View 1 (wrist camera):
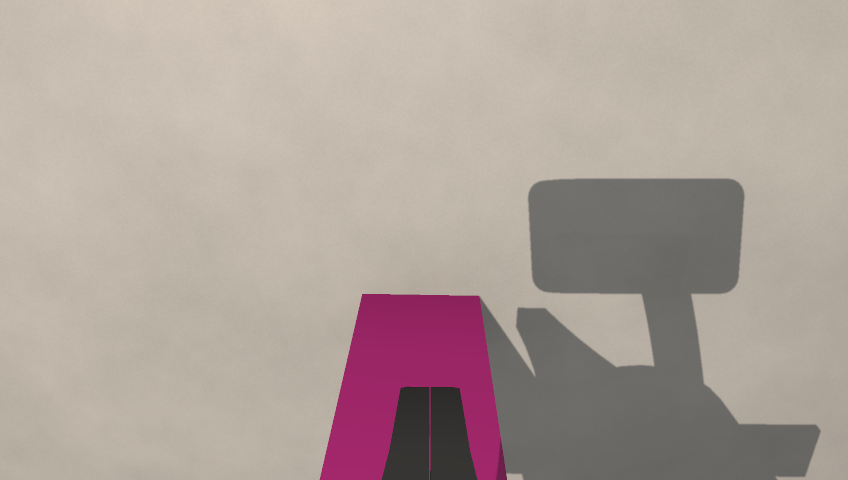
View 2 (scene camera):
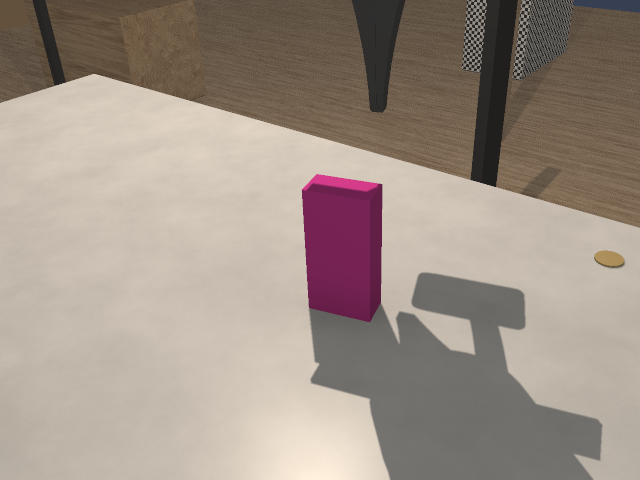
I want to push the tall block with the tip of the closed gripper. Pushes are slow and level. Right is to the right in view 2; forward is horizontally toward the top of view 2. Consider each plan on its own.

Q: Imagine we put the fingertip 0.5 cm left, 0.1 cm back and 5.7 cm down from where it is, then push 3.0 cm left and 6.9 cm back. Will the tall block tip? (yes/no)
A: yes

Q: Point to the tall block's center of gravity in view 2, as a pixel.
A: (343, 249)

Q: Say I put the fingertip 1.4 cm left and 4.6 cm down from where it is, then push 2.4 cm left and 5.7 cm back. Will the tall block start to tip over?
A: Yes.
